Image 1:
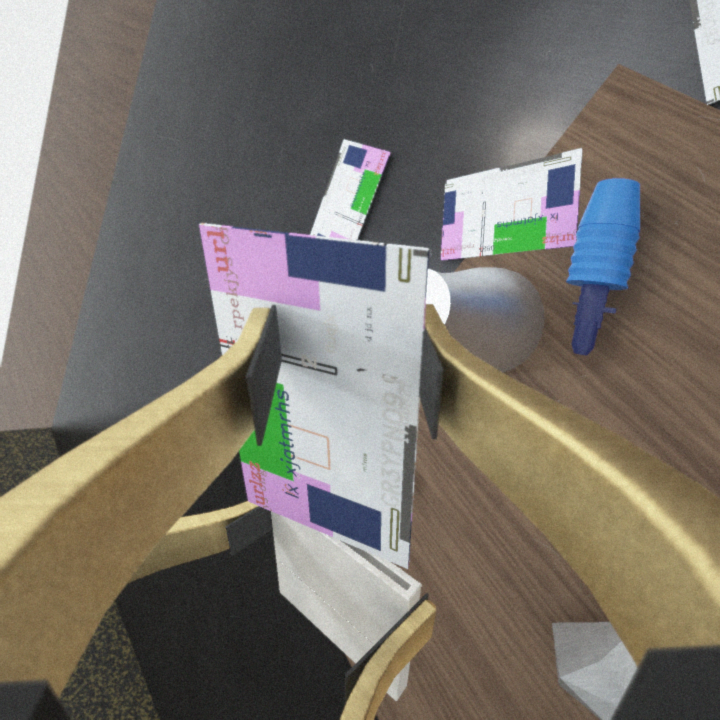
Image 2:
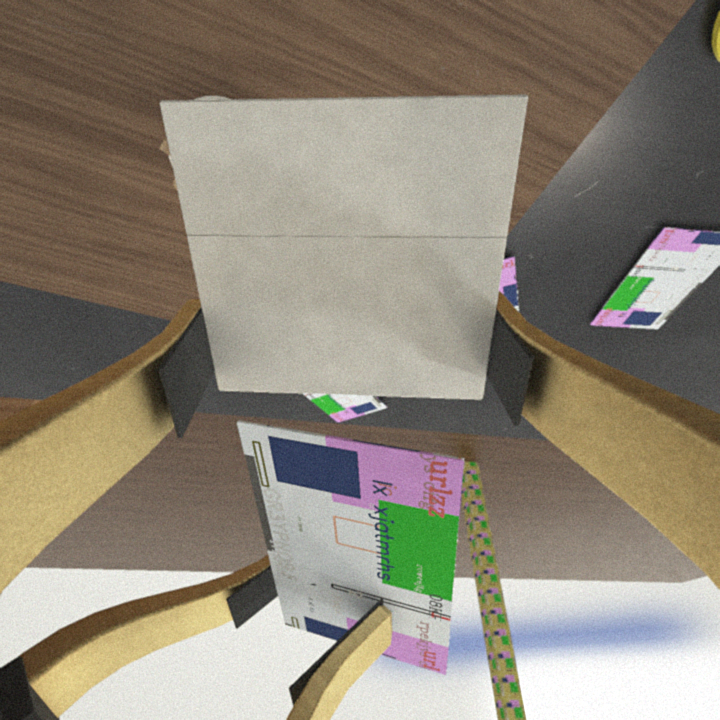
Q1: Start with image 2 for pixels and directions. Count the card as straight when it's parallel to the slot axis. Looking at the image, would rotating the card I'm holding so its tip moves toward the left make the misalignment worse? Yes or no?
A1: Yes

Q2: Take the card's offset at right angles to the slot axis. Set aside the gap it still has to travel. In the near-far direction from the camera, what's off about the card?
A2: It's too near the camera.

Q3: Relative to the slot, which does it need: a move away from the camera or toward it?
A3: away

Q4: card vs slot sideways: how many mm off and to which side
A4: 2.0 mm, left
